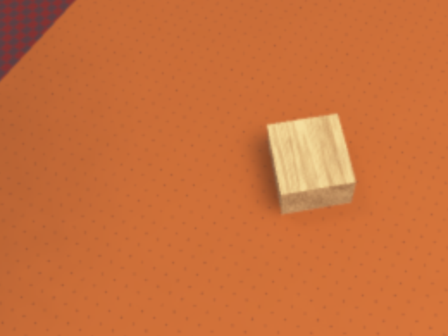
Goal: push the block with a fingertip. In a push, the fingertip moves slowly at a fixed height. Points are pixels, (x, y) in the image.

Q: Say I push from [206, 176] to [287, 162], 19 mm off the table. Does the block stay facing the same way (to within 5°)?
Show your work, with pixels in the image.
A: In the image, it goes mostly right.
The center of mass is at [309, 164]. Projected to the push's height, it's at [309, 159].
The push's line passes through the center of mass.
Pushing right, through the center of mass, slides it with almost no turn.
Answer: Yes
